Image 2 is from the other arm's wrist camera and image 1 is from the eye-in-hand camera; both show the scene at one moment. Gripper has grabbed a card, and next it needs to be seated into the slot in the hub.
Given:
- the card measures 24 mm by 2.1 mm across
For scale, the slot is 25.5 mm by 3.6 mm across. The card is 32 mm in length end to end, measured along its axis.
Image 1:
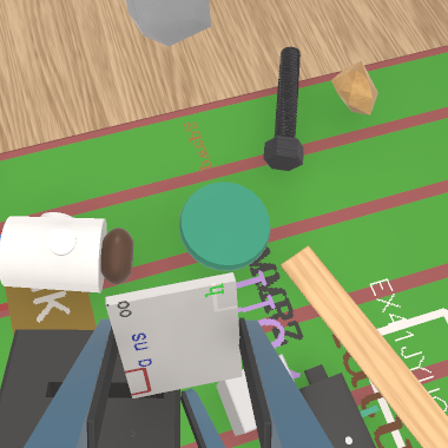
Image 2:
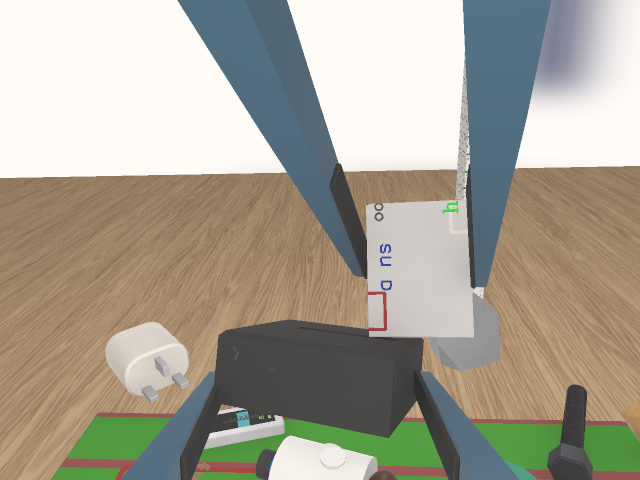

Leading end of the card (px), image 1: (186, 383)
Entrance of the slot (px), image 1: (105, 389)
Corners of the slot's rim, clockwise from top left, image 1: (48, 381), (164, 382), (163, 398), (45, 397)
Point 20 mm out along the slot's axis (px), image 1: (97, 335)
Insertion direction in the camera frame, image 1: [0.01, 0.78, 0.63]
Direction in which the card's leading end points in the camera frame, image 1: [0.12, 0.78, 0.62]
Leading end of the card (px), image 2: (420, 337)
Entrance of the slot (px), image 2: (347, 333)
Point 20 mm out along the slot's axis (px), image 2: (353, 252)
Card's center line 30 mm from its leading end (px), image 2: (416, 210)
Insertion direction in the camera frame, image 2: [-0.08, 1.00, -0.06]
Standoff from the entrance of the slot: 1.4 mm
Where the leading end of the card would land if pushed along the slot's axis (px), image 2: (420, 342)
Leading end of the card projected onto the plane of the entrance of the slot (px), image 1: (186, 387)

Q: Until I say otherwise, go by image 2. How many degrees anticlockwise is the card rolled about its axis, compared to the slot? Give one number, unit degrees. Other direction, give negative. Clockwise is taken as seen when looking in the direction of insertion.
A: 9.5

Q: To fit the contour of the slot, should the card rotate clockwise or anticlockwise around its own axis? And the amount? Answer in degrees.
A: Clockwise, 9.5°

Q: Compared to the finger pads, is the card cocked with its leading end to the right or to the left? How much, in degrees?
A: Right, 5.9°

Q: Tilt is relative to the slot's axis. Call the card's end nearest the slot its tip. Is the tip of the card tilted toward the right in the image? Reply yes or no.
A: yes

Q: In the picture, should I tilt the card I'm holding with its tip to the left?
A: Yes

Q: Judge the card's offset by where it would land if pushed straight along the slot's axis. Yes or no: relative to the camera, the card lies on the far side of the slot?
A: No

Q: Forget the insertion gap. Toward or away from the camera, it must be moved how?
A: Away from the camera

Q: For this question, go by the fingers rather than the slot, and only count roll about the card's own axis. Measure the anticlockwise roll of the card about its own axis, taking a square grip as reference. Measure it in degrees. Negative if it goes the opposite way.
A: 9.4

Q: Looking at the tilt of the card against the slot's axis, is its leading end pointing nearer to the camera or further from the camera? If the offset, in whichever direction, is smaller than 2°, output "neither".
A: neither

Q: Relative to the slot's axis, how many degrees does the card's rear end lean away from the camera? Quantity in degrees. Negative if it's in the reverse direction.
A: 1.5
